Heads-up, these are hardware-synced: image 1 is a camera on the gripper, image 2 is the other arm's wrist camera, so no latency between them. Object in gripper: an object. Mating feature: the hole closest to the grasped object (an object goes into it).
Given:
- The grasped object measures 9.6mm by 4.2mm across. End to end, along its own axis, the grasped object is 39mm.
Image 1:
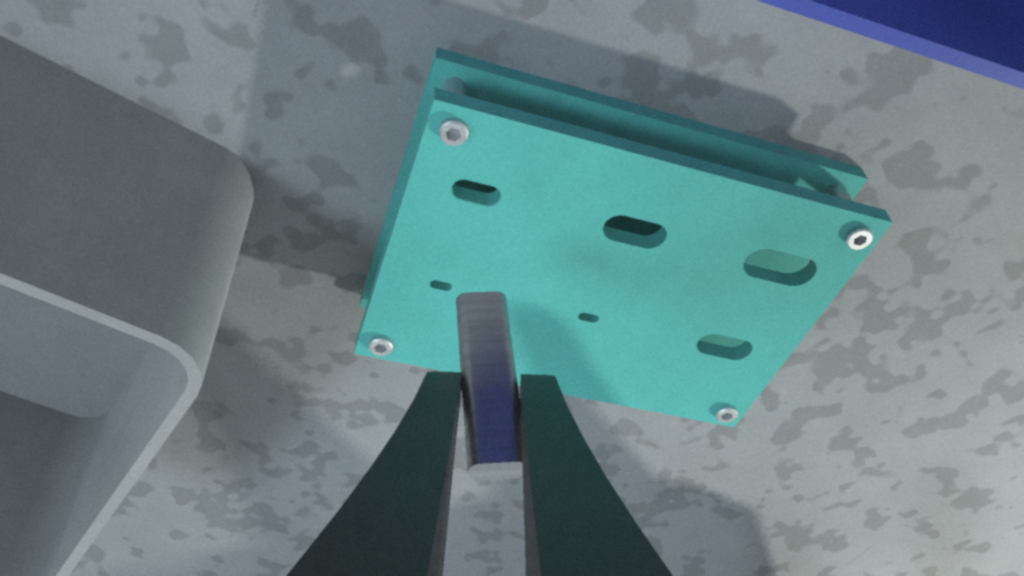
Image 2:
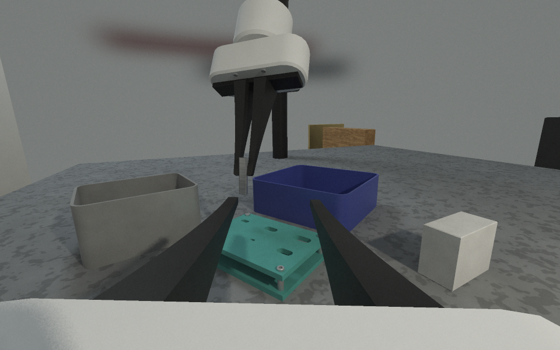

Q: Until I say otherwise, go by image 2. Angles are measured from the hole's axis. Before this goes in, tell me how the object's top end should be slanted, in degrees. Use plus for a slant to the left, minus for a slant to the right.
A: +3°

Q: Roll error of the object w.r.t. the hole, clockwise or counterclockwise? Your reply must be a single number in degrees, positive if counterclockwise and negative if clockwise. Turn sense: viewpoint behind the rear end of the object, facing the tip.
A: 16

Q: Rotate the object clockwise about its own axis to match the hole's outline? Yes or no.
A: Yes

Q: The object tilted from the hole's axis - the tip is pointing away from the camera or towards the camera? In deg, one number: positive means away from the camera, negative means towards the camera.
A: 1

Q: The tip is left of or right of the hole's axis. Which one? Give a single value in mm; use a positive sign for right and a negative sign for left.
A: 0

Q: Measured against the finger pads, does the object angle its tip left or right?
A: Left
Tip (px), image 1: (481, 300)
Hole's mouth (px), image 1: (475, 193)
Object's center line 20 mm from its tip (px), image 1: (489, 379)
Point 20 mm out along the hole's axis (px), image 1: (477, 254)
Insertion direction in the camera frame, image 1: [-0.04, -0.67, 0.74]
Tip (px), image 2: (243, 194)
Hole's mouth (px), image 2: (244, 220)
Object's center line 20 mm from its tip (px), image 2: (243, 175)
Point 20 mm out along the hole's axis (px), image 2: (243, 203)
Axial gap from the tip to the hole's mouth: 31 mm
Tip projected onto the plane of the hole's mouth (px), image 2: (244, 221)
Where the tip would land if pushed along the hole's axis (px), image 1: (478, 199)

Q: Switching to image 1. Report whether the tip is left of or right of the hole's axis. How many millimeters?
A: 1 mm right
